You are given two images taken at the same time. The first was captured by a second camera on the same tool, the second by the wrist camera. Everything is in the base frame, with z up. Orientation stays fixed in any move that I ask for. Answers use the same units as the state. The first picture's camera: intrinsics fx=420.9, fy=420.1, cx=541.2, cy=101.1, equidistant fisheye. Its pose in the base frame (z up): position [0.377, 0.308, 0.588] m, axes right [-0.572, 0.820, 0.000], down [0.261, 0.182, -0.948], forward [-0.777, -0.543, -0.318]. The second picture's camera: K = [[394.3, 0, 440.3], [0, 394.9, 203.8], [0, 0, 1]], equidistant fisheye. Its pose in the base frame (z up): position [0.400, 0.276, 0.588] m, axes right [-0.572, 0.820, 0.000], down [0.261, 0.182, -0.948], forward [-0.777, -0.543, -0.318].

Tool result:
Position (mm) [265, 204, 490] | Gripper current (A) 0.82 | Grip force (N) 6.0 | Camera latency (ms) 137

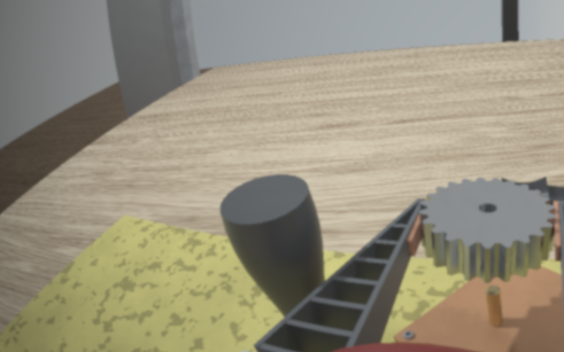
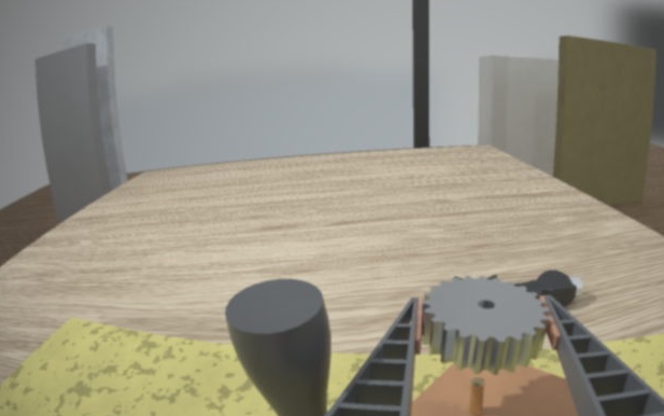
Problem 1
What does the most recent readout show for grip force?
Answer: 6.0 N

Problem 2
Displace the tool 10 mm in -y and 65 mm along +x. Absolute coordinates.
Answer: [330, 194, 490]
